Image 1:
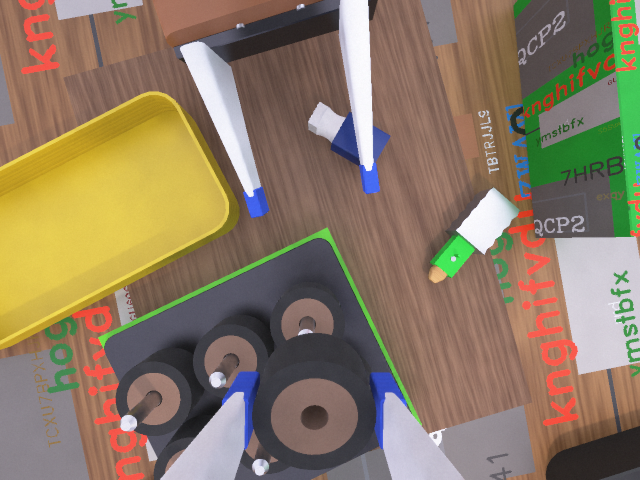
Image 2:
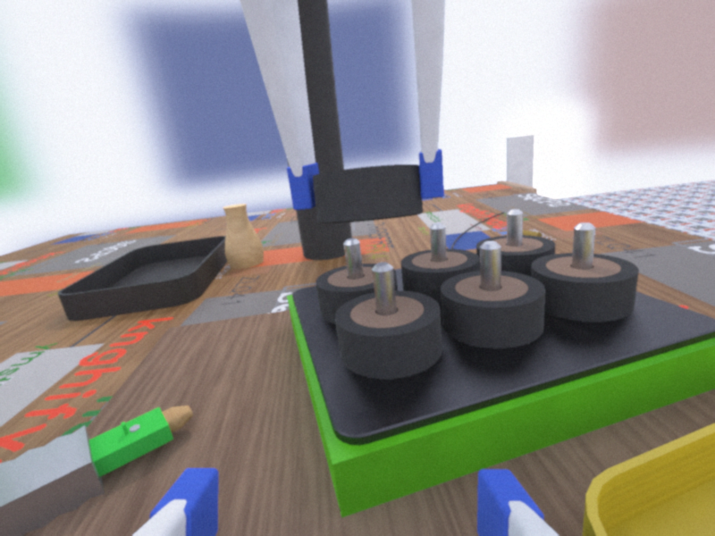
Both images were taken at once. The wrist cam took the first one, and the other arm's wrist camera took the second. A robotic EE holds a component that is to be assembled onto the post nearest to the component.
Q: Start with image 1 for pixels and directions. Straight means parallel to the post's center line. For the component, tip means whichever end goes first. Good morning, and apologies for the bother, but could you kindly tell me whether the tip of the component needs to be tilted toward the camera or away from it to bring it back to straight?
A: Away

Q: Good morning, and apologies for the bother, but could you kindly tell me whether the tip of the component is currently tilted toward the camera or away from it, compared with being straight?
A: Toward

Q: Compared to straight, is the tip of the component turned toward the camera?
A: Yes

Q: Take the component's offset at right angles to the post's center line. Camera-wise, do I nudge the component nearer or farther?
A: nearer

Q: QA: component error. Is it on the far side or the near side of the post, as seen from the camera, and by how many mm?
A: Far side, 11.0 mm

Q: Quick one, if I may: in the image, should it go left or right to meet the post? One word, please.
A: left

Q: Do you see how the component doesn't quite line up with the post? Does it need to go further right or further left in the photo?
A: It needs to go further left.

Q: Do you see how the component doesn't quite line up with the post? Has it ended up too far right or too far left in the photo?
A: It's ended up too far right.
